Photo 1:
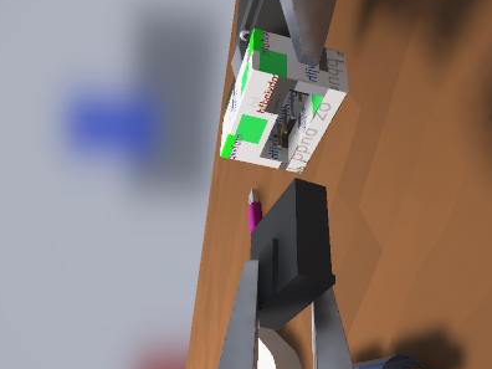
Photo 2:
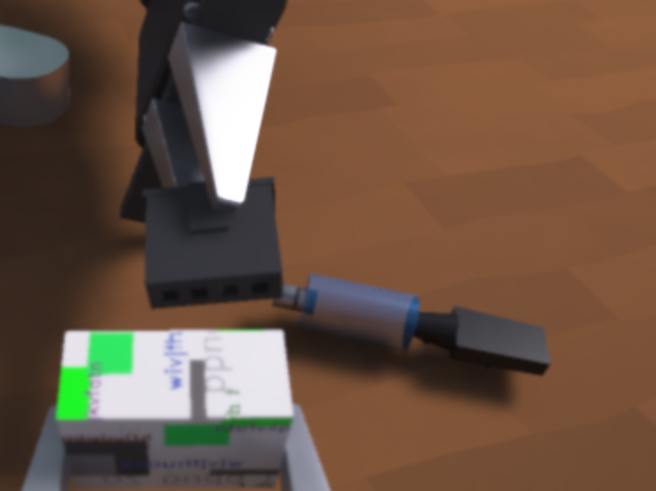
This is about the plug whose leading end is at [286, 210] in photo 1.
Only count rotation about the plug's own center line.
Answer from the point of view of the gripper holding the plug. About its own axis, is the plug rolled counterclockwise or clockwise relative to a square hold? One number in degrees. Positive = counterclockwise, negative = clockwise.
-25.9
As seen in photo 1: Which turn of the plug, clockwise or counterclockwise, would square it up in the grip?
Counterclockwise
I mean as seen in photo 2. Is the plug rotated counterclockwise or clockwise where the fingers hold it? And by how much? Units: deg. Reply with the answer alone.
Counterclockwise, 25.9 deg
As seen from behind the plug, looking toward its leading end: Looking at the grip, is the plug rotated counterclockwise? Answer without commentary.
No
